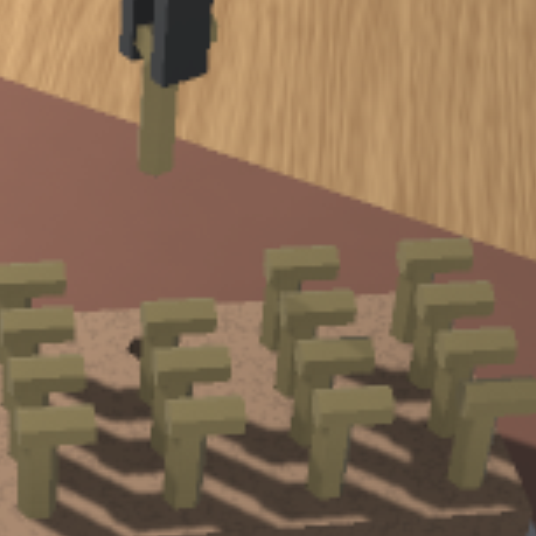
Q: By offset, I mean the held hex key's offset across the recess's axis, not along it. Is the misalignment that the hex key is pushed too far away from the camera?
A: Yes
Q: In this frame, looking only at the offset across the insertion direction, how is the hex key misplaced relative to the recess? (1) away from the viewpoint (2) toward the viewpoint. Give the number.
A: 1
